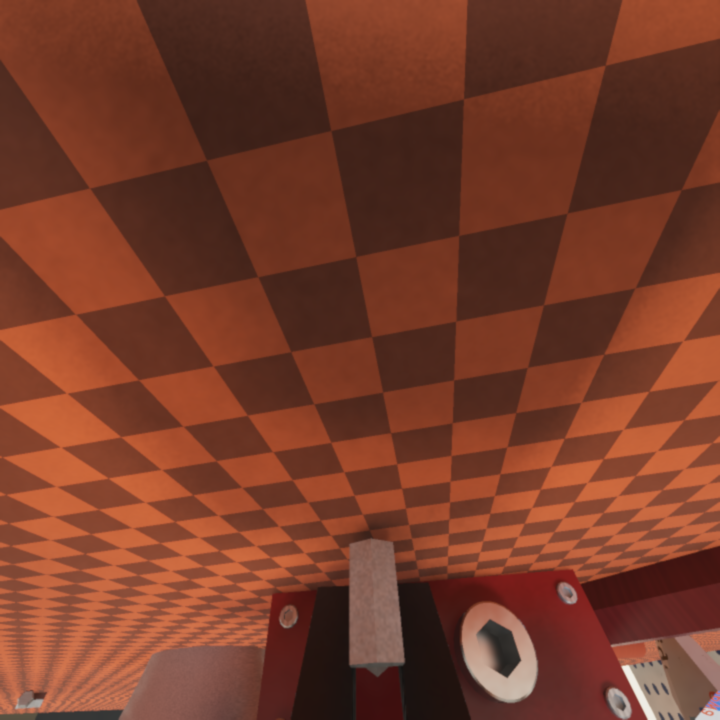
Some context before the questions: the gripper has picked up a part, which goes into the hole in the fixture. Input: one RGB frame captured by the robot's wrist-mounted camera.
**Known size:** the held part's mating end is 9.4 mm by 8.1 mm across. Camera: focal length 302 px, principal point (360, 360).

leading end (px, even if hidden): (376, 647)
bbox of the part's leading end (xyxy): [361, 626, 391, 671]
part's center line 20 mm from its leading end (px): (375, 635)
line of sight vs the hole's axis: 18°
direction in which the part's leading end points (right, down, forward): [0.04, 0.75, 0.66]
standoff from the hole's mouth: 2.4 mm
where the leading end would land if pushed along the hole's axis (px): (376, 649)
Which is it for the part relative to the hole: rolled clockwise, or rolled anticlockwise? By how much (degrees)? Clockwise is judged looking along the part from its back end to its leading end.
2° clockwise
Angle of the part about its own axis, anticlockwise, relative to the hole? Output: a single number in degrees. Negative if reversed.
-2
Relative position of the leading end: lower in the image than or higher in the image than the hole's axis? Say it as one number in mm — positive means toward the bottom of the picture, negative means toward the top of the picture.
+0.3
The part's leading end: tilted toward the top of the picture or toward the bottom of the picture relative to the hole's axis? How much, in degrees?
0°
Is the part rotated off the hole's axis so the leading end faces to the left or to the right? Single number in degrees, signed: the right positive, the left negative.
+1
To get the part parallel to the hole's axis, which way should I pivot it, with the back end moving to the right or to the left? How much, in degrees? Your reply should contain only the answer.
1° right
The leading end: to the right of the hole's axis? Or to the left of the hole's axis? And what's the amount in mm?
29.0 mm left
